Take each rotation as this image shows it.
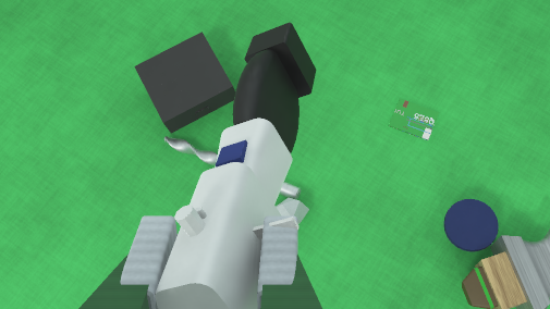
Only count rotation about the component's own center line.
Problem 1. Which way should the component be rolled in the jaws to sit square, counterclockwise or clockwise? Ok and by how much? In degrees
clockwise, 26°
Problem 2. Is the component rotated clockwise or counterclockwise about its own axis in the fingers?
counterclockwise
